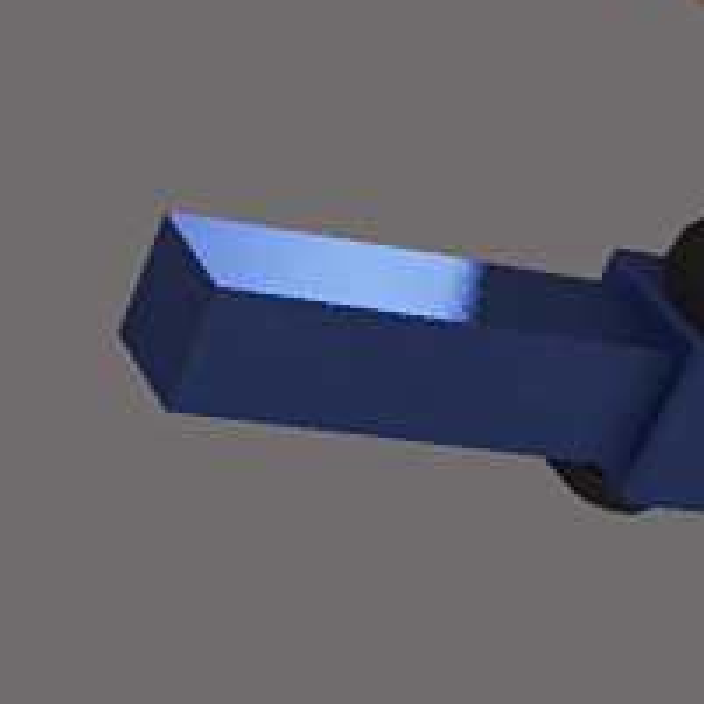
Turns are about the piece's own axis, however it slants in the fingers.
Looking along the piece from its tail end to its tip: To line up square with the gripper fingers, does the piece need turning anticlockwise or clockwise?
Anticlockwise
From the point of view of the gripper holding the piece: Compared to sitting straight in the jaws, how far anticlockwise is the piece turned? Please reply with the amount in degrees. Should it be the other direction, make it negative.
-14
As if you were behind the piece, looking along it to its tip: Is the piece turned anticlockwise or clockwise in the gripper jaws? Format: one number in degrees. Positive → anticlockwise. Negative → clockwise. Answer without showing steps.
-14
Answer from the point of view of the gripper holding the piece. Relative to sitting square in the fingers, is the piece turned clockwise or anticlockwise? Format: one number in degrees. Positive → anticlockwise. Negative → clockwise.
-14
